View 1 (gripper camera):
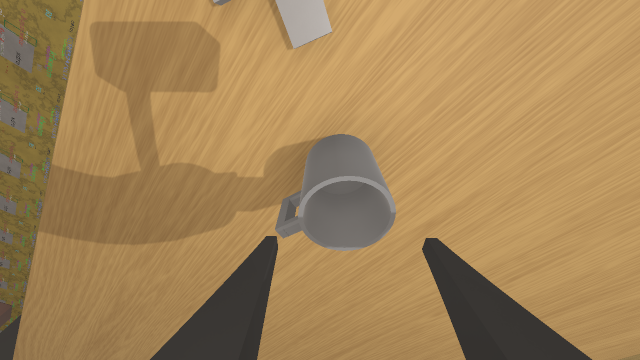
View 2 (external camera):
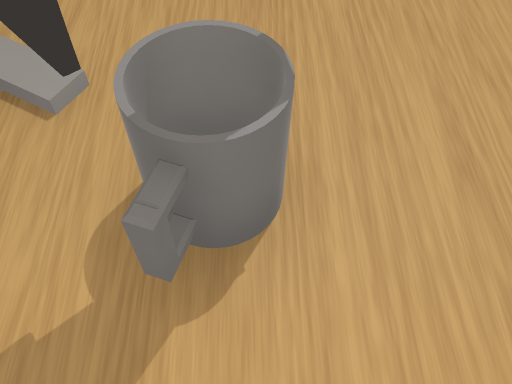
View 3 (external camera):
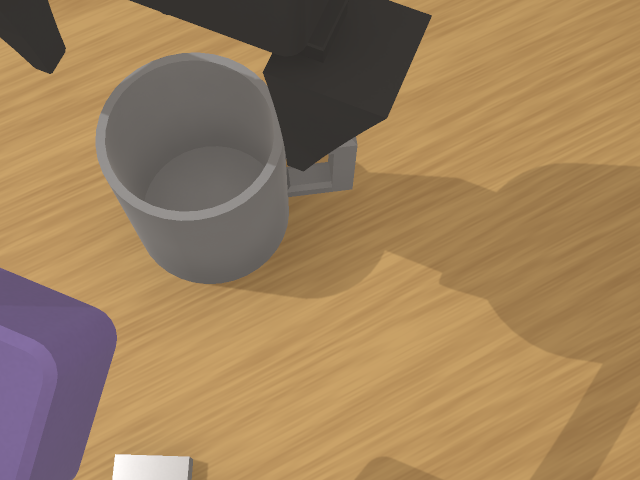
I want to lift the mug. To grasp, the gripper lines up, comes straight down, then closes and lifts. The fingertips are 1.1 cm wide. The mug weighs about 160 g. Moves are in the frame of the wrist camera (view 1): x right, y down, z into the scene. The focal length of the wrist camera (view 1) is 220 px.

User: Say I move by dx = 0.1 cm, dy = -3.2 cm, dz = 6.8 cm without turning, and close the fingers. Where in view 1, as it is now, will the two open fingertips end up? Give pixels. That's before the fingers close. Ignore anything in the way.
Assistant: (293, 185) and (389, 186)

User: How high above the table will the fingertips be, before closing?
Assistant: 2.8 cm

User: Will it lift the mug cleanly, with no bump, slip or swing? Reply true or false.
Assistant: true

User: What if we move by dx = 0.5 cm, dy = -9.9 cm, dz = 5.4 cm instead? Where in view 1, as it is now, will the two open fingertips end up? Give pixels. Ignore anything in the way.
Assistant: (295, 105) and (399, 106)

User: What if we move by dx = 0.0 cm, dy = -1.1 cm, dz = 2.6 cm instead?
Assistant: (284, 215) and (406, 216)

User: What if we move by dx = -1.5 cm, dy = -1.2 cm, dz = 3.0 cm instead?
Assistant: (265, 213) and (384, 214)
